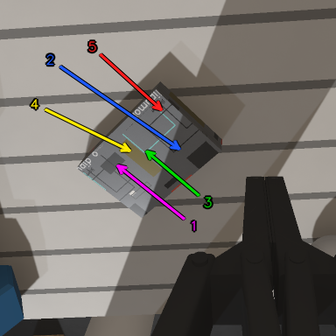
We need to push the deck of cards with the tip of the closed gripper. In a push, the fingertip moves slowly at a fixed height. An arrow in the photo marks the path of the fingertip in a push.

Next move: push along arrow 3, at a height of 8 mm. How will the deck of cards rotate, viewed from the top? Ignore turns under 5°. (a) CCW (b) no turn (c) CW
b
